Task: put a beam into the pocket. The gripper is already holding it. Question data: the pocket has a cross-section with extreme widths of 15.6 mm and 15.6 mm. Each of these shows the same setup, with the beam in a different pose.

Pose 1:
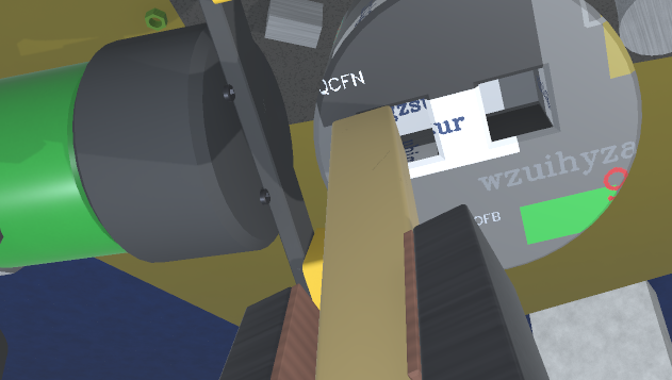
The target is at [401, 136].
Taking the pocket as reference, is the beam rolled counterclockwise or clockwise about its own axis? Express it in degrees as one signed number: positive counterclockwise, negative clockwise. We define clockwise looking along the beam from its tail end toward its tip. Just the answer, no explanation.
1
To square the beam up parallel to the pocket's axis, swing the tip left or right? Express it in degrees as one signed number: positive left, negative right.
-3
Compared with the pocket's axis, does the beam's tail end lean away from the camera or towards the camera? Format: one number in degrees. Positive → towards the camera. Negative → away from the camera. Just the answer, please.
1
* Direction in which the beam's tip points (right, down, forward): [-0.06, -0.42, 0.90]
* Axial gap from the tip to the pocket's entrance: 0.6 mm

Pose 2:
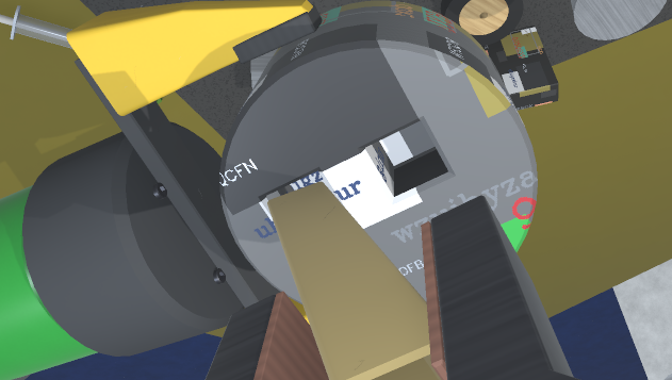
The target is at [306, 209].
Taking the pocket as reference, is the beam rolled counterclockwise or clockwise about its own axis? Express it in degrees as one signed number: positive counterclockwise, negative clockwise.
-12
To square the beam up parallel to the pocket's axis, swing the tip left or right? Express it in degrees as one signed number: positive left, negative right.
-10
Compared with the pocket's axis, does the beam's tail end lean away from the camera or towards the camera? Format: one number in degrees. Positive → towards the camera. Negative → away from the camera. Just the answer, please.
19
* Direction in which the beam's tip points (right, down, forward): [-0.26, -0.16, 0.95]
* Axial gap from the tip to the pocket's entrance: 3.8 mm

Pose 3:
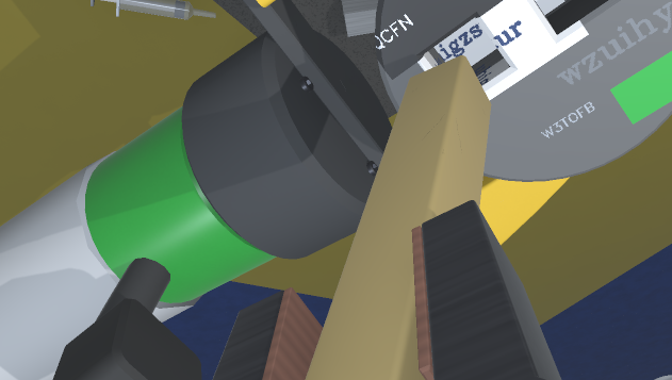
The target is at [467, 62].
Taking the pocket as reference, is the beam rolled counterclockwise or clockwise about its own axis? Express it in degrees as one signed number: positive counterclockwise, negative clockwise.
-8
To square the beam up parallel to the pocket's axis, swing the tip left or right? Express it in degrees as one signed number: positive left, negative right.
9
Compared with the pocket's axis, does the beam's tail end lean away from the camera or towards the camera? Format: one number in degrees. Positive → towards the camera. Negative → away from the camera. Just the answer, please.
-5
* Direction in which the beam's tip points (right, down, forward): [0.18, -0.56, 0.81]
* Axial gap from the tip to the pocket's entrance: 11.7 mm

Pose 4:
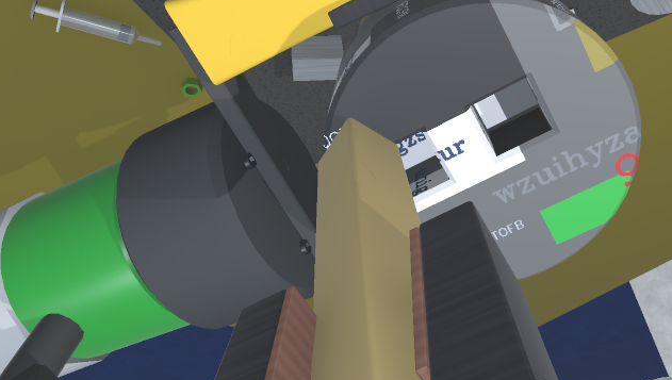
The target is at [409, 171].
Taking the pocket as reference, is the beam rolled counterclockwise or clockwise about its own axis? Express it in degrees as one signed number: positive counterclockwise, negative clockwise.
27
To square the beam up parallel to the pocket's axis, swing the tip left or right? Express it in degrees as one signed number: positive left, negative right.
-5
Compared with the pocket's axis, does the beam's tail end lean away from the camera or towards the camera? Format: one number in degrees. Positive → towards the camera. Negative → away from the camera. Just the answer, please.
4
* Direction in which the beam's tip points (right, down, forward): [-0.09, -0.37, 0.92]
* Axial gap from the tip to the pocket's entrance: 3.9 mm

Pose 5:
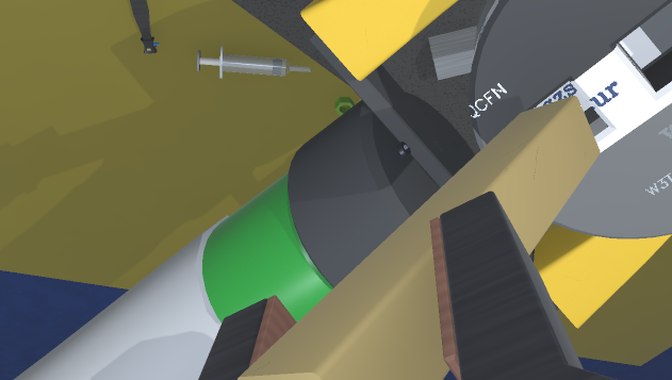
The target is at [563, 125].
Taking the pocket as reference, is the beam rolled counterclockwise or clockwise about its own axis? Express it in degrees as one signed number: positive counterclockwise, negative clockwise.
-15
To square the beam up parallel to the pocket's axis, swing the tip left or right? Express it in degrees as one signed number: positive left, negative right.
21
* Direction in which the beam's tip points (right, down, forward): [0.51, -0.40, 0.76]
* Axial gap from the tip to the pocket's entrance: 12.7 mm
